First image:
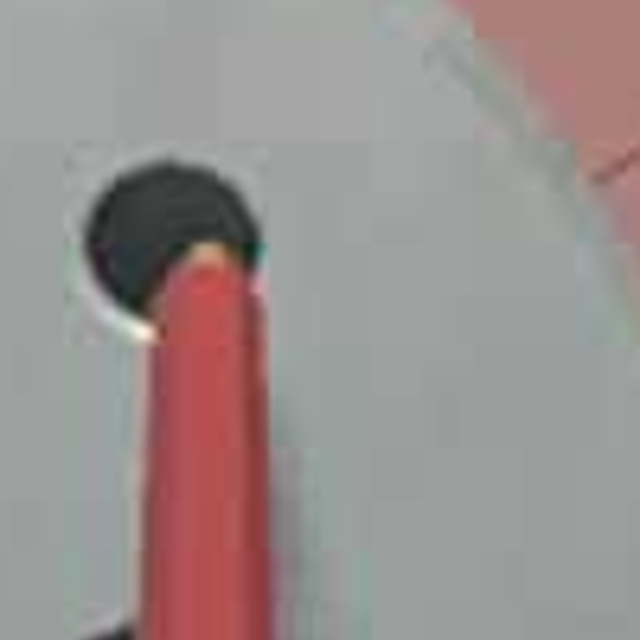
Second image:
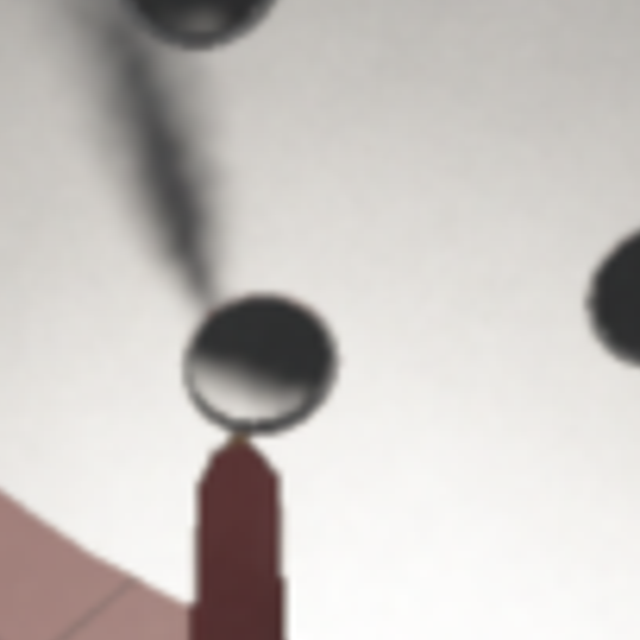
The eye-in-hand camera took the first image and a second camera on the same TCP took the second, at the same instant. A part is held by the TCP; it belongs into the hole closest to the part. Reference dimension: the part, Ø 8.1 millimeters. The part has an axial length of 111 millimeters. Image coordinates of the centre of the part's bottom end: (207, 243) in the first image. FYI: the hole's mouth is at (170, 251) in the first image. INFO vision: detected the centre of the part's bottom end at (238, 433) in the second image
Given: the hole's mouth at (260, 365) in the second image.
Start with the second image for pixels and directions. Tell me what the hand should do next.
Swing the part's rear end 4 deg right and 6 deg farther from the camera, pivoting on its leading end. Move the part 3 mm right and 3 mm closer to the camera. Then slide it straight in.
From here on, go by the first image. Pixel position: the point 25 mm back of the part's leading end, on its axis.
(207, 385)
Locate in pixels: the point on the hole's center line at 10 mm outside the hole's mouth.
(158, 291)
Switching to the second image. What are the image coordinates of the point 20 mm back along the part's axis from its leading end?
(238, 518)
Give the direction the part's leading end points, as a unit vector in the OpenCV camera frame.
[0.01, -0.41, 0.91]
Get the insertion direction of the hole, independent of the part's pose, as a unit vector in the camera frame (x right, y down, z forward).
[-0.08, -0.48, 0.87]
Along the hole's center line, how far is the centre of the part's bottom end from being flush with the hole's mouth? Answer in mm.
7 mm
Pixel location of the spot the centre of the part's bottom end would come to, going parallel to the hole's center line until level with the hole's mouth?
(231, 400)
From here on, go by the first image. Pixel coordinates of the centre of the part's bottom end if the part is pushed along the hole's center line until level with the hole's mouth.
(214, 215)
